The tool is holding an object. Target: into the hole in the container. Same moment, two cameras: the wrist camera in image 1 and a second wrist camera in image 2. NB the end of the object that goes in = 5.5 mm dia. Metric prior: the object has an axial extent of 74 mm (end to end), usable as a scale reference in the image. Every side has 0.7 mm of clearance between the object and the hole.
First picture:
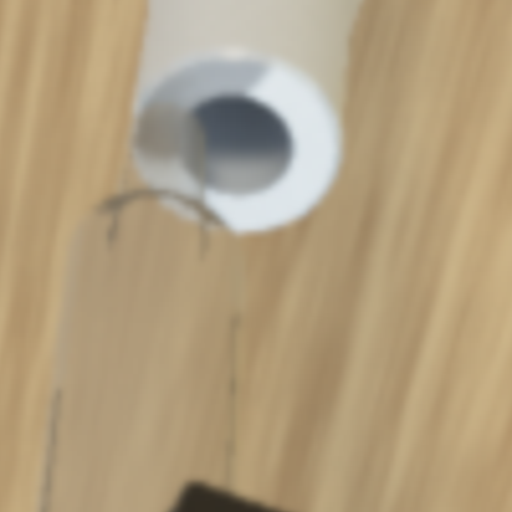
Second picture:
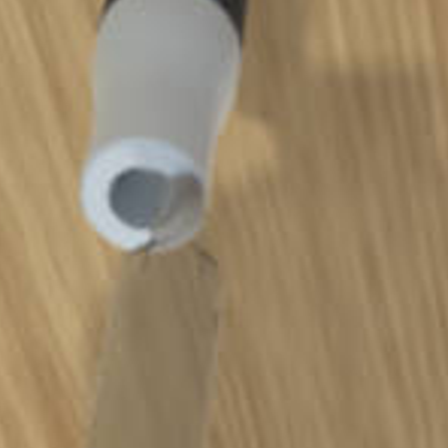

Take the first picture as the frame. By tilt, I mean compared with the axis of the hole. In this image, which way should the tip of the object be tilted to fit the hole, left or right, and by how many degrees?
Right, 2 degrees
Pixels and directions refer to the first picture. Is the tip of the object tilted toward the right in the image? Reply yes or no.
no
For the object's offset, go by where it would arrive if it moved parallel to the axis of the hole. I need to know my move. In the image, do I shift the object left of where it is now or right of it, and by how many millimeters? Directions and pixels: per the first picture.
Right of it, 4 mm
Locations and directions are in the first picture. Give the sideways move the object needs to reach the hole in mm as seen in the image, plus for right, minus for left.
+4 mm
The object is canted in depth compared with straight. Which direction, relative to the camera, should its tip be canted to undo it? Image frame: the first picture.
Toward the camera
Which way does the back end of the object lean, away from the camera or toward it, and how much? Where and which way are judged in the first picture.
Toward the camera, 3 degrees.
